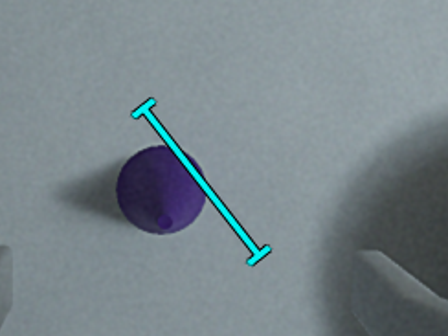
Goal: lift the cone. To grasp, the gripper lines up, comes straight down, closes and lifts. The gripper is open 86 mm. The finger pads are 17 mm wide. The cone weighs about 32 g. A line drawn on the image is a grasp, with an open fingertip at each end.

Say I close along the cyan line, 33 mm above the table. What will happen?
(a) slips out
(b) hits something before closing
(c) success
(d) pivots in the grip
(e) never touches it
e
